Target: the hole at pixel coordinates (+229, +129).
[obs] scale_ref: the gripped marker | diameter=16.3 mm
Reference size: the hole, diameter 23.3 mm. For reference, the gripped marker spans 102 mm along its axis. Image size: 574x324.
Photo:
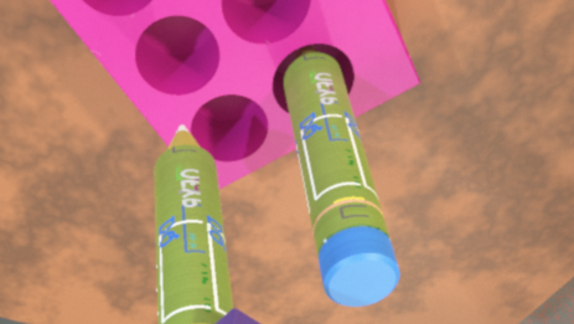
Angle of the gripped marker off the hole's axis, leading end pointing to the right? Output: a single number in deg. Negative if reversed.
-1
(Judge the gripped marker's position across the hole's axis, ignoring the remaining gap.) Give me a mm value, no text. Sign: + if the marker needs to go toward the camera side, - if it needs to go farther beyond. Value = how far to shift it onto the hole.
-9.7
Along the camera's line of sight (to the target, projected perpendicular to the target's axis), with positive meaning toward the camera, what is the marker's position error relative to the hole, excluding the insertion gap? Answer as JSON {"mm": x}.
{"mm": 9.7}
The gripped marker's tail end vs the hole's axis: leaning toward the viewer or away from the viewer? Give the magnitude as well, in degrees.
Toward, 2°
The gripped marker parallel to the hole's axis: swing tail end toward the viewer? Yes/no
No
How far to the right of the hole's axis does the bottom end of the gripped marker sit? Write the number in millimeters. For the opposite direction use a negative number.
-13.5
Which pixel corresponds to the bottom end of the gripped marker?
(182, 127)
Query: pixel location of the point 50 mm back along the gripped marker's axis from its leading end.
(190, 246)
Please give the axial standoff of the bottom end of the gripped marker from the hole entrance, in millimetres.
11.5 mm
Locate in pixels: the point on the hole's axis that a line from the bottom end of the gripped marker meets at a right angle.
(231, 152)
